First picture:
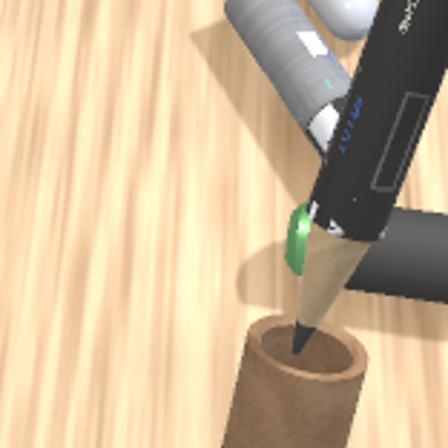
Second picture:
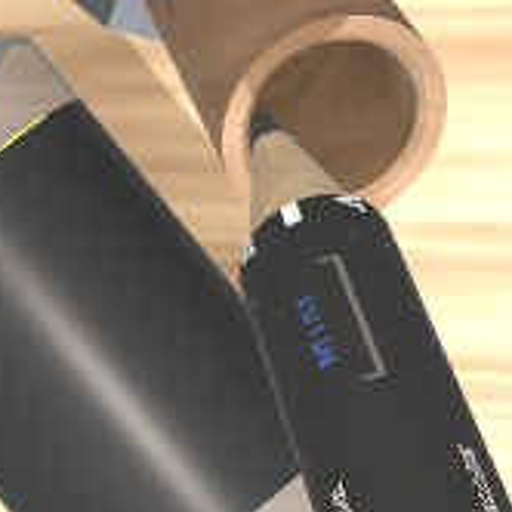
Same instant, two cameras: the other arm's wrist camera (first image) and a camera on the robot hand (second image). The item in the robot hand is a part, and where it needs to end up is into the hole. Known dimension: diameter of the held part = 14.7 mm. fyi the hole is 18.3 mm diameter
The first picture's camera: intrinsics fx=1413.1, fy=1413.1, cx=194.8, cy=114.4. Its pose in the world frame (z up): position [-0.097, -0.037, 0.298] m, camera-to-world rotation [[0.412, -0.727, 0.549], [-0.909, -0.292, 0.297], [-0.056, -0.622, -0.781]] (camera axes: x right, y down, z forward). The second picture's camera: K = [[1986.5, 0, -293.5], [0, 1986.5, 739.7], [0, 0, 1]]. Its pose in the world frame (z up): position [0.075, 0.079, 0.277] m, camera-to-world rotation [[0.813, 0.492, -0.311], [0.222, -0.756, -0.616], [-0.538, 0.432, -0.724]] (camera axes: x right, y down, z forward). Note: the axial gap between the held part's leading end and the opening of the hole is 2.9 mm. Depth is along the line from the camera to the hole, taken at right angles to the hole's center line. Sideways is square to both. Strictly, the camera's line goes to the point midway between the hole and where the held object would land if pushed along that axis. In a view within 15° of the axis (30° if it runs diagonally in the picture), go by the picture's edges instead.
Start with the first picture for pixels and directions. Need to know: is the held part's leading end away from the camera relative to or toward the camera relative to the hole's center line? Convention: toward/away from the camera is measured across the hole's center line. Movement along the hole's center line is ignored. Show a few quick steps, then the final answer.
The first picture: leading end at [295, 352], hole at [307, 345]
The second picture: leading end at [260, 116], hole at [334, 125]
Let g be the gap along the axis, d the offset away from the first picture's camera, and s the offset to the right in the first picture
s ≈ -2.0 mm
In the first picture it looks -1.8 mm out along the axis: 0.88 g + 0.48 d = -1.8
In the second picture it looks -5.7 mm across the axis (right is positive): 0.77 d - 0.64 s = -5.7
Solving: g = 2.9 mm, d = -9.1 mm
Answer: toward
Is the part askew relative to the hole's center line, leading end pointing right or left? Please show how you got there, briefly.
Leading end at [295, 352]
50 mm back along its center line: [383, 116]
If it were straight, that would be at [353, 107]
The difference has a component of 30.8 px right
At about 5.75 px/mm, that's 30.8 / 5.75 = 5.4 mm
Its back end leans asin(5.4 / 50) = 6° that way, so its leading end points left
Answer: left
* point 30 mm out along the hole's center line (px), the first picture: [341, 207]
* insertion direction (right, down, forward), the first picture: [-0.18, 0.92, 0.35]
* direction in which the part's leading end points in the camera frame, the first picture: [-0.28, 0.89, 0.36]
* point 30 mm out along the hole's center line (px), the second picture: [408, 245]
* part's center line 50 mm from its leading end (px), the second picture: [364, 389]
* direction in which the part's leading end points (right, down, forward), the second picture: [0.01, -0.71, 0.70]
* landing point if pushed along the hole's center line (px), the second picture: [254, 106]
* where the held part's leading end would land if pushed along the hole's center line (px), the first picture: [292, 366]
